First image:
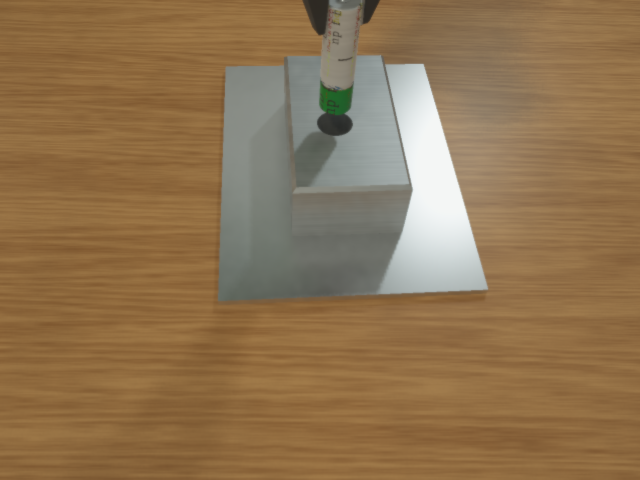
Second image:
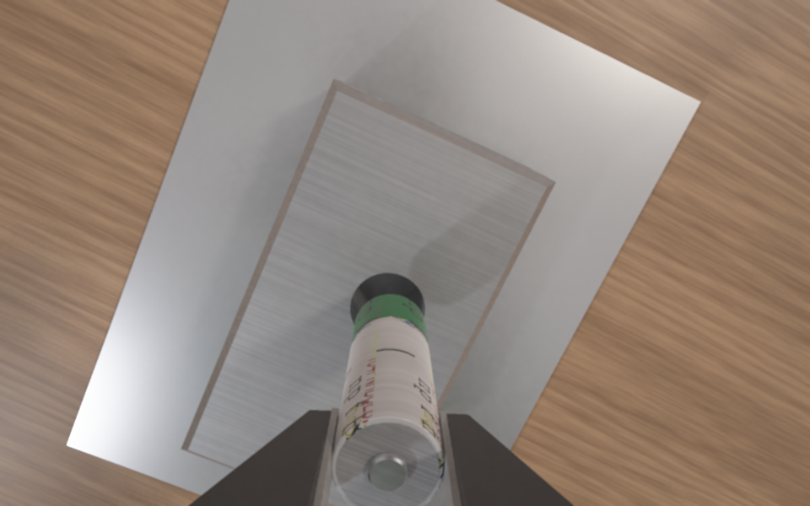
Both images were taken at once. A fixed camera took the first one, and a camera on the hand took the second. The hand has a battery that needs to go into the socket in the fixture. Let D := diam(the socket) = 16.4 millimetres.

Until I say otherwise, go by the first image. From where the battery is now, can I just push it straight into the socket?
Yes. It's lined up and straight, so push it straight in.
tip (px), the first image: (335,104)
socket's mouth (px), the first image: (334,123)
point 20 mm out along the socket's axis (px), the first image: (337,88)
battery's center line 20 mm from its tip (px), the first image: (338,66)
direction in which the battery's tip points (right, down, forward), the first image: [-0.04, 0.60, 0.80]
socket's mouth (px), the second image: (387,309)
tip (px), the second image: (390,327)
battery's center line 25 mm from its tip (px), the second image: (389,381)
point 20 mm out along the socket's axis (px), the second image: (386,343)
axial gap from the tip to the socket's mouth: 1.11 cm
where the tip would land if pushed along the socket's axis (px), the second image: (390,309)
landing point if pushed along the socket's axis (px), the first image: (333,123)
